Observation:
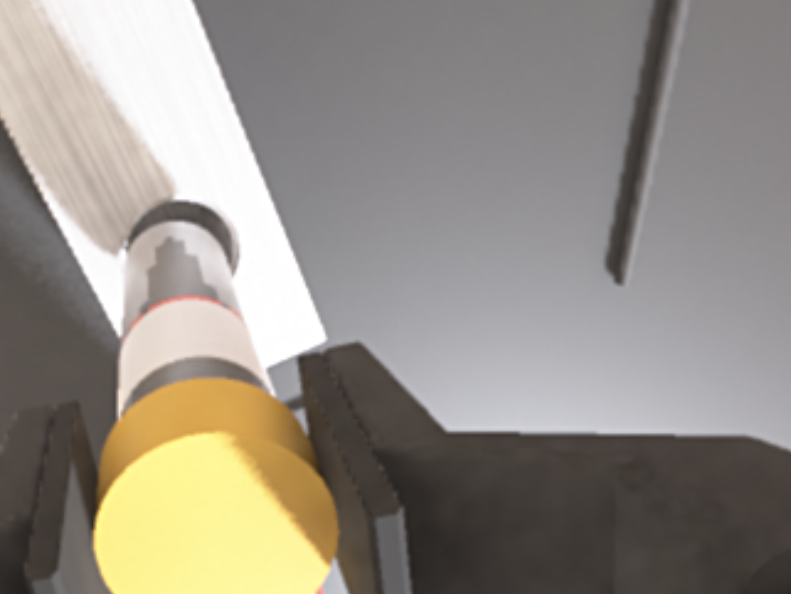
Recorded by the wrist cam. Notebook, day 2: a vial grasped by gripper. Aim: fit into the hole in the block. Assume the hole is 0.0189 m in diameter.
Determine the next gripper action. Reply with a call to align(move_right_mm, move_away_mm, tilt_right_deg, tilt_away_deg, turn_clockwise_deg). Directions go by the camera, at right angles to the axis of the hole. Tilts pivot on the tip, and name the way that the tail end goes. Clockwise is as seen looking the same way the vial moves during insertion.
align(1.8, -0.8, 2, 6, 0)
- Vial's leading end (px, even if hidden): (174, 272)
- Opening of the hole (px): (180, 255)
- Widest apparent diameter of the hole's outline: 109 px
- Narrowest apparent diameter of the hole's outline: 101 px
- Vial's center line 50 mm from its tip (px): (193, 392)
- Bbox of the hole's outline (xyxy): [126, 202, 234, 305]
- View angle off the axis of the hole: 22°
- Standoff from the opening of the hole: 4 mm
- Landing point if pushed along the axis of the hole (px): (171, 262)
